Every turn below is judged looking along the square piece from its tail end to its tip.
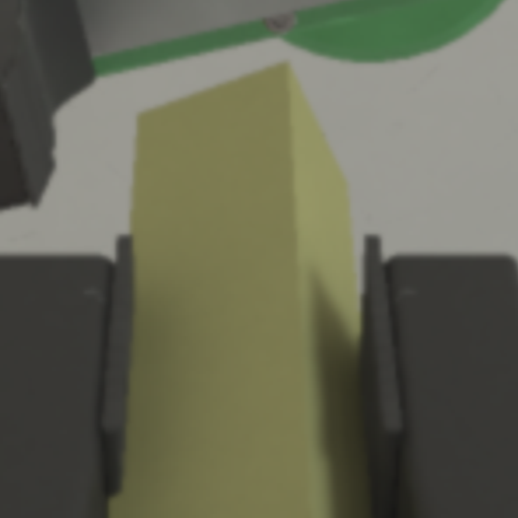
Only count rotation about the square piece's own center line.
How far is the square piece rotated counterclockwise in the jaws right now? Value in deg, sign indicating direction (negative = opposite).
23.0
